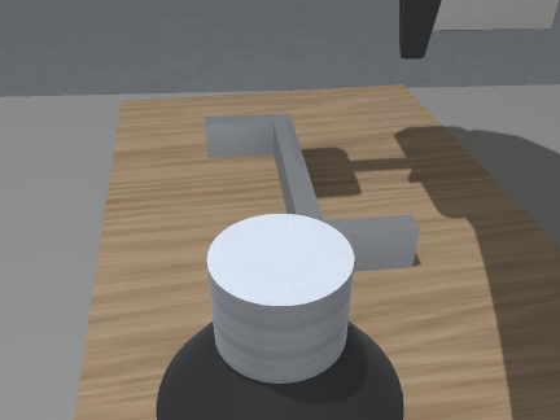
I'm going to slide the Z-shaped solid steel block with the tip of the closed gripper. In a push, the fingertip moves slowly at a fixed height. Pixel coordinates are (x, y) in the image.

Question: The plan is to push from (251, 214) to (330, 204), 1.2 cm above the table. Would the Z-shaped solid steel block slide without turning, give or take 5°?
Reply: No.

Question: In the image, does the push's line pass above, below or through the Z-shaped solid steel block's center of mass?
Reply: Below it

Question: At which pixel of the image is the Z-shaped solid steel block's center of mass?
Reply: (294, 181)
